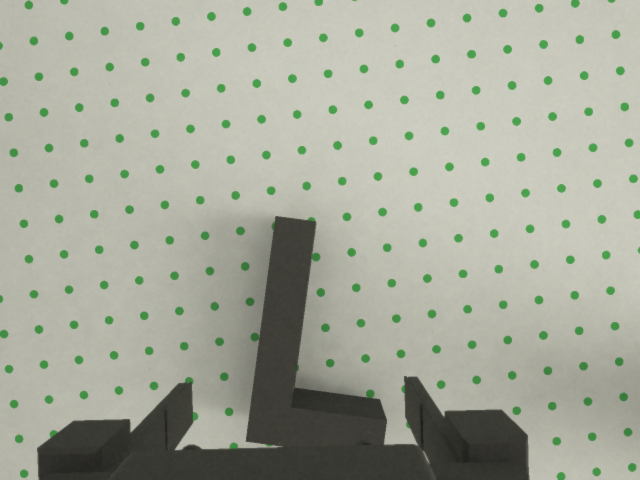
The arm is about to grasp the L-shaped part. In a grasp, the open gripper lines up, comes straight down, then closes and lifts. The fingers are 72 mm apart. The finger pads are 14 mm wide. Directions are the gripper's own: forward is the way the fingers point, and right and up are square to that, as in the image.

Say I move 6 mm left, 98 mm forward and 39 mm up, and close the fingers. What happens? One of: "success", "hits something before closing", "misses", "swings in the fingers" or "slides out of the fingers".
success
